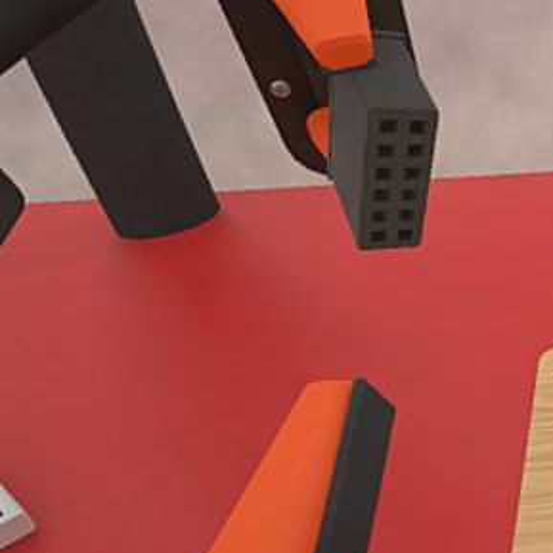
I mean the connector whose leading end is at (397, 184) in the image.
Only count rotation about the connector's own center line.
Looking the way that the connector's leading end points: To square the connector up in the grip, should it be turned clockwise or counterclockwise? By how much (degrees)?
clockwise, 18 degrees

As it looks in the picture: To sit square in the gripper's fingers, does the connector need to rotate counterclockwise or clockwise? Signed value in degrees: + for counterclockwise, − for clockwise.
18
